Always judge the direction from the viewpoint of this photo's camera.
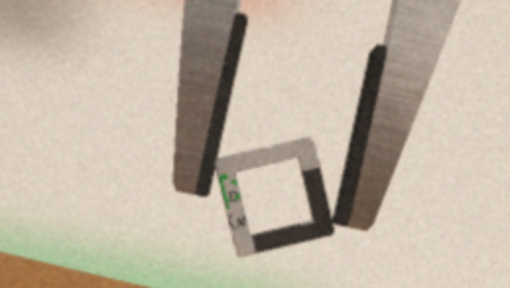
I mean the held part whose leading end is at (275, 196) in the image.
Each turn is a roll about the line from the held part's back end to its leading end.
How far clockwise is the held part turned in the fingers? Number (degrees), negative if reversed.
-25.3
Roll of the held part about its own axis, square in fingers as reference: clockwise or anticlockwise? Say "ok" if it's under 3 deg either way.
Anticlockwise
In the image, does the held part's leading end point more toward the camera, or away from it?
Toward
